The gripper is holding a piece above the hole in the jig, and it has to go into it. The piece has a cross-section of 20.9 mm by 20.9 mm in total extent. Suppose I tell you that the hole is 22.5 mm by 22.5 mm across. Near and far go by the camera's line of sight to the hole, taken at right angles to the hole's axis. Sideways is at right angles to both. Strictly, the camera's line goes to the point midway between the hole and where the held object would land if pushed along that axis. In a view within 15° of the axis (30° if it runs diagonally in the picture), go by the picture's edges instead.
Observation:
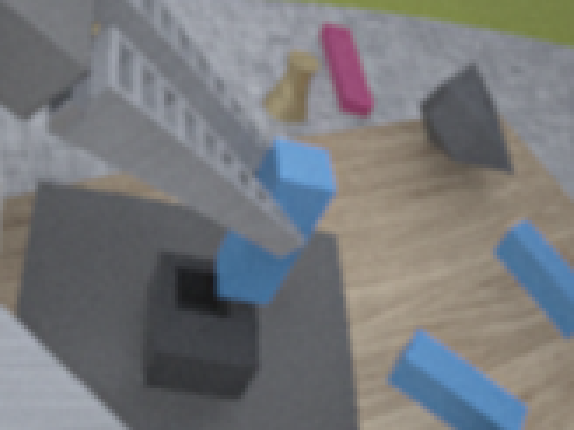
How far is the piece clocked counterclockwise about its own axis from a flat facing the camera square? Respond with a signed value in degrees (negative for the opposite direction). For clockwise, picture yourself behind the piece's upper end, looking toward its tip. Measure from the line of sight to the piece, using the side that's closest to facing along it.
+25
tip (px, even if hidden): (241, 280)
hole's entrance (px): (204, 290)
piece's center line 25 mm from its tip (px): (263, 240)
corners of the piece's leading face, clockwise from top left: (217, 256), (263, 265), (266, 304), (219, 295)
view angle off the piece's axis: 44°
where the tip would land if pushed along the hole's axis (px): (233, 297)
